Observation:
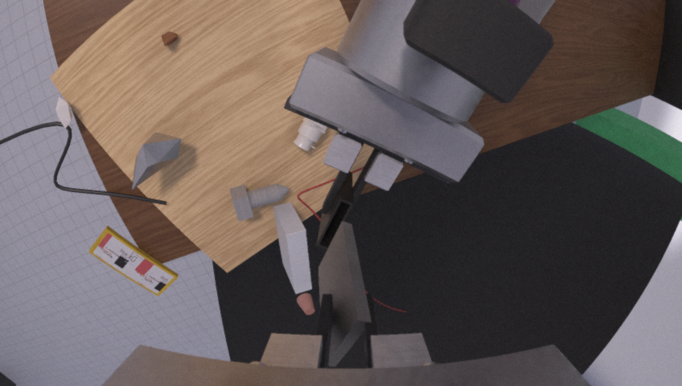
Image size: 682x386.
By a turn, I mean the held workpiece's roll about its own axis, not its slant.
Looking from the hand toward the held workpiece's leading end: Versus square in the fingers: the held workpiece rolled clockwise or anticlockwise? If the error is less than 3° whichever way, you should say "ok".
clockwise

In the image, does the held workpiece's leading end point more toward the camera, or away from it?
away

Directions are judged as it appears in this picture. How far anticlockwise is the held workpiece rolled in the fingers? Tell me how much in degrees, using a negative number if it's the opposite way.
-24.9
